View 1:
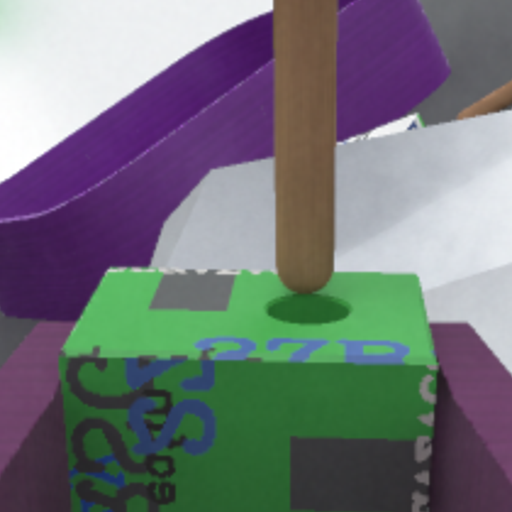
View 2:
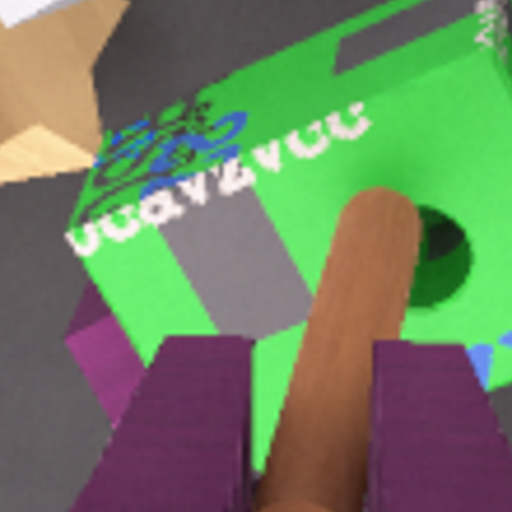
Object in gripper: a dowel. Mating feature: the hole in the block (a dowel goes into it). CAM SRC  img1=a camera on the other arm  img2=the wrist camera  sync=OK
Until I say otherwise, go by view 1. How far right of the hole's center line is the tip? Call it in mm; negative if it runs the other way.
-0.4

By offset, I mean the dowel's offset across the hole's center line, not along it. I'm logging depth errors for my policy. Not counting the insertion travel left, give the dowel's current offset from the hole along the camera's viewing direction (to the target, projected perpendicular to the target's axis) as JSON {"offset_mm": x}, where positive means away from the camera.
{"offset_mm": 4.5}

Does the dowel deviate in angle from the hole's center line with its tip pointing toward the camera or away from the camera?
toward

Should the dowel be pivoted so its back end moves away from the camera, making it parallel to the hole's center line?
no

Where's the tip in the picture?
(304, 292)

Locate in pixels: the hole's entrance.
(308, 308)

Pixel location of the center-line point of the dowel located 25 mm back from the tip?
(305, 42)

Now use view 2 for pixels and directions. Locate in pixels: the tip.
(383, 213)

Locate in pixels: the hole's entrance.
(414, 260)

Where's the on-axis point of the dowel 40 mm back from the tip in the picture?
(315, 479)

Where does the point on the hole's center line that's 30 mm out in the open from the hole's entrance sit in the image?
(395, 475)

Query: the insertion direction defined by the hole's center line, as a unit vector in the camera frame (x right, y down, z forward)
[0.09, -0.55, 0.83]

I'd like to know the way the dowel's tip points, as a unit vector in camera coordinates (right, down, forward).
[0.14, -0.50, 0.85]

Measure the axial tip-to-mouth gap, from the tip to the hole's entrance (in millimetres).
0.1 mm

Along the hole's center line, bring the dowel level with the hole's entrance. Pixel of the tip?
(383, 213)

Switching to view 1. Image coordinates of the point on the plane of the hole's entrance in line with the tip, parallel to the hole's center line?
(304, 294)

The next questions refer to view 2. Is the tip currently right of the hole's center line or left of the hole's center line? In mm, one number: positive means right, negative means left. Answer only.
-2.7
